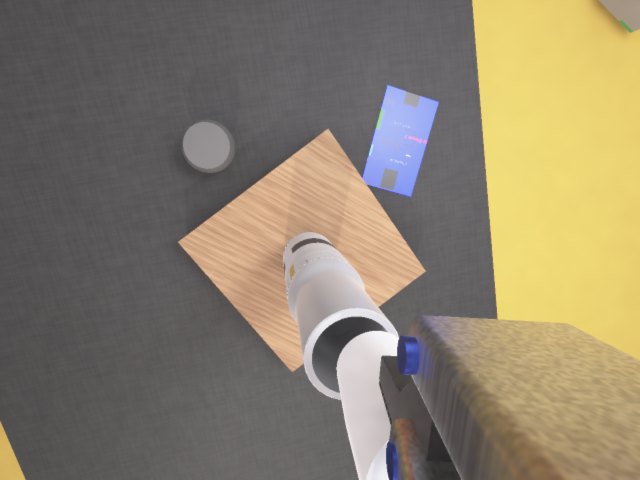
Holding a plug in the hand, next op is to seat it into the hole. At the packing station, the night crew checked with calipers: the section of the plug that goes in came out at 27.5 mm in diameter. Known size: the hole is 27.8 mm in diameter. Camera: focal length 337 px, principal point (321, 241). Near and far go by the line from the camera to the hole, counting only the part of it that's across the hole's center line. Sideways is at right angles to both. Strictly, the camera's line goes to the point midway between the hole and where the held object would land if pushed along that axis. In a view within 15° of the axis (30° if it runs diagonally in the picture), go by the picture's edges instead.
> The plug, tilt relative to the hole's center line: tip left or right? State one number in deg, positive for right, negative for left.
-1
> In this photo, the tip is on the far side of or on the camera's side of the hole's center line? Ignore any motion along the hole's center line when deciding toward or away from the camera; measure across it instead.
Far side
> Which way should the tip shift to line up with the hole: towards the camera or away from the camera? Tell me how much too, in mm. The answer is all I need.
3 mm towards
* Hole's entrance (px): (353, 356)
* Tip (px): (373, 366)
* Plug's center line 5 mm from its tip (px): (378, 375)
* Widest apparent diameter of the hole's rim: 84 px
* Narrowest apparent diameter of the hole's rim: 75 px
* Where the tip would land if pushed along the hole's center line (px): (368, 356)
